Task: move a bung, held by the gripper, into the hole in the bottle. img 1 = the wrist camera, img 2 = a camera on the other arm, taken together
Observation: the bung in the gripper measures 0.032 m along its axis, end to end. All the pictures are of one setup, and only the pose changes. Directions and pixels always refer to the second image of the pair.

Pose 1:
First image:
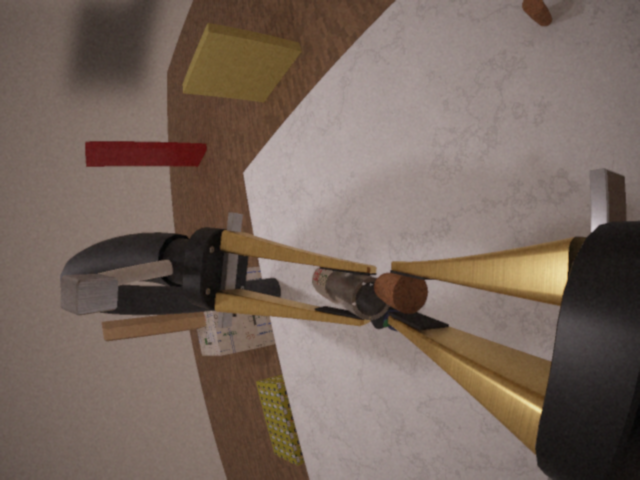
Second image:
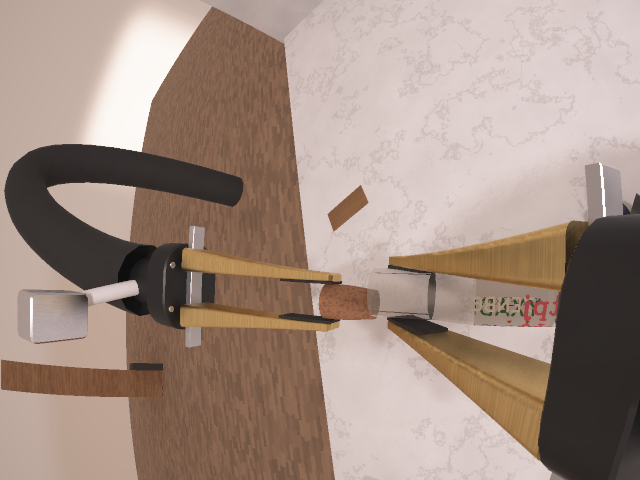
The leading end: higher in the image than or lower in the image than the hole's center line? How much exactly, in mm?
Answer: Lower, 7.4 mm
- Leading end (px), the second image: (375, 304)

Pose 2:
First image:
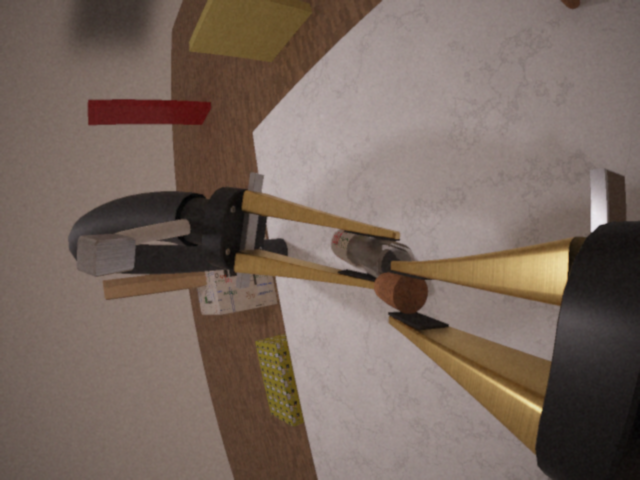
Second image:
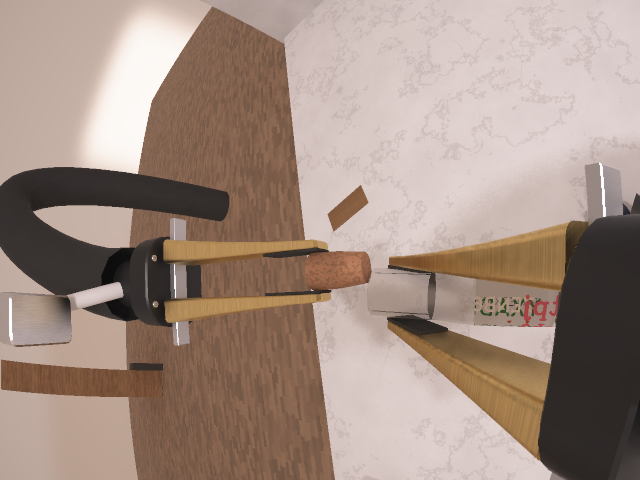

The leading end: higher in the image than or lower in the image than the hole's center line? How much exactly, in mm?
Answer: Higher, 13.5 mm
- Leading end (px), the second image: (366, 267)

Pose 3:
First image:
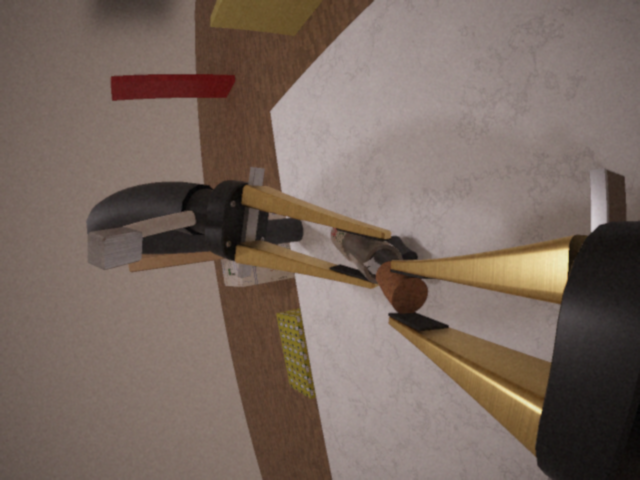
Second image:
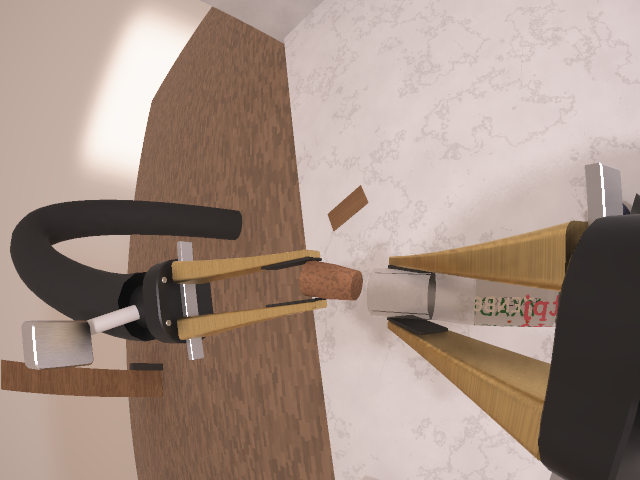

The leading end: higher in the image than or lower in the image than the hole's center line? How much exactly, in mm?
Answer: Higher, 3.0 mm
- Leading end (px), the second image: (356, 285)

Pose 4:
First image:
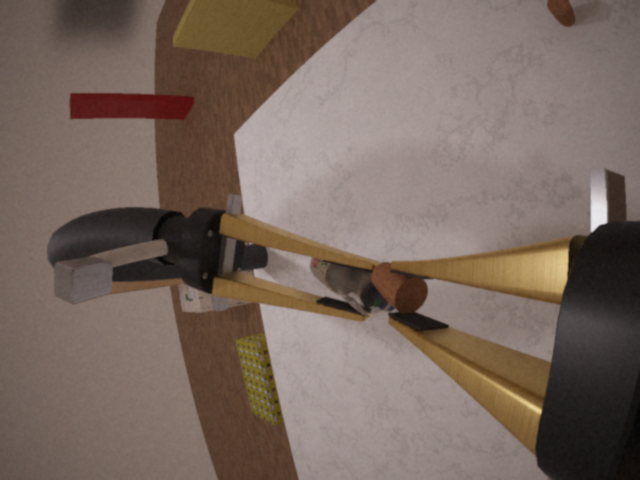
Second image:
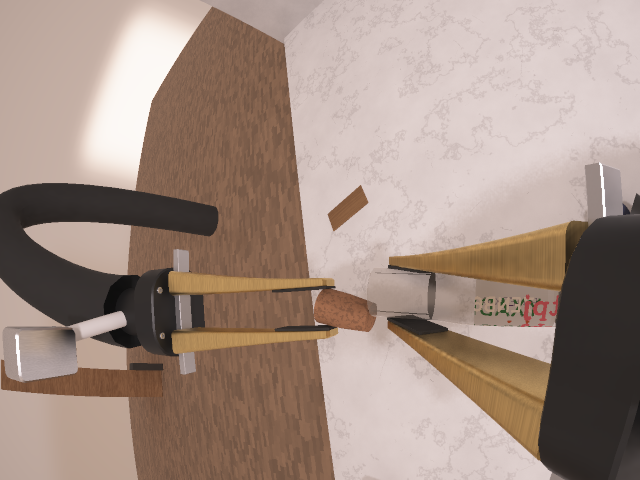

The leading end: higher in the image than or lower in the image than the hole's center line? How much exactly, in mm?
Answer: Lower, 14.9 mm
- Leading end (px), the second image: (371, 317)

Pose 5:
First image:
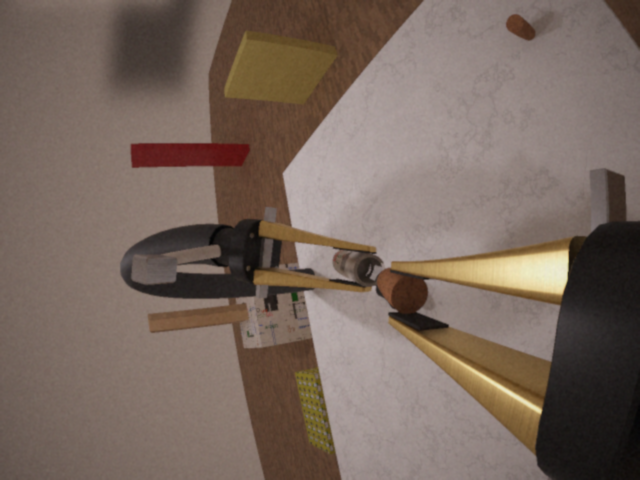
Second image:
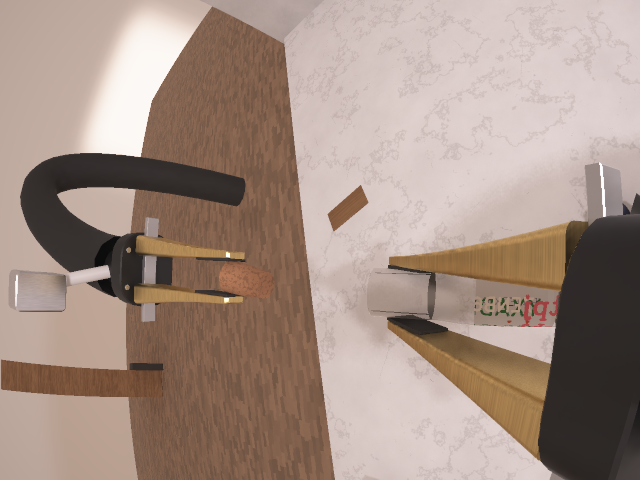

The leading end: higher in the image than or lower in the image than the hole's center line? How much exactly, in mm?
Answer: Lower, 0.8 mm
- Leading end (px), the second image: (266, 285)
